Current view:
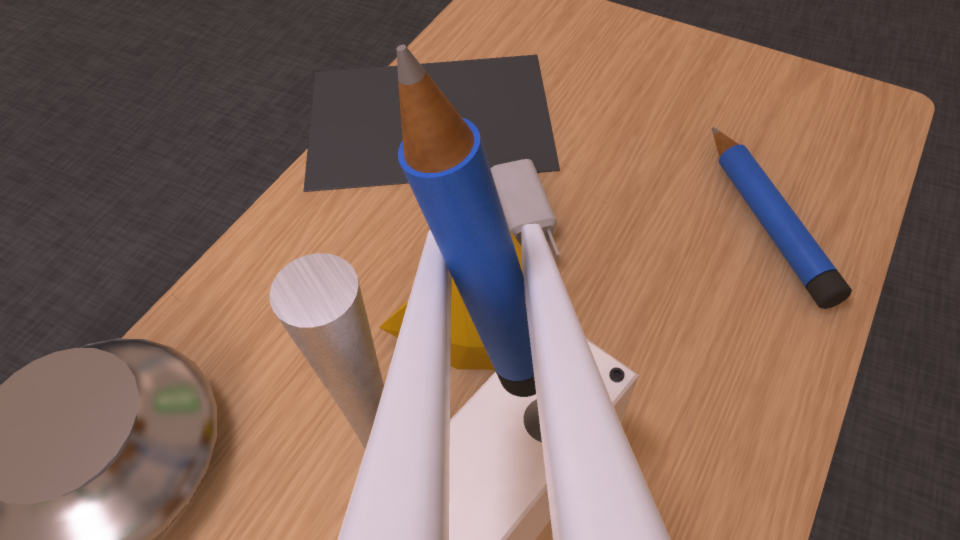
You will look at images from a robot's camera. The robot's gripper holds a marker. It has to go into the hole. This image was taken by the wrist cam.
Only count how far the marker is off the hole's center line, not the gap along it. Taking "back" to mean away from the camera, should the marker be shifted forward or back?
forward

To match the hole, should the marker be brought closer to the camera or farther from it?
Closer

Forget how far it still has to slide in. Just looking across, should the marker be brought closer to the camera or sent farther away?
closer

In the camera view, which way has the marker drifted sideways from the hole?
To the left

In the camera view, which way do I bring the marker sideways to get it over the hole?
To the right

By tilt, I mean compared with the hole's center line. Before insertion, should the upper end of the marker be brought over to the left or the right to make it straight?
right

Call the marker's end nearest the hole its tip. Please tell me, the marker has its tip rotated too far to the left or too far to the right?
Too far to the right.
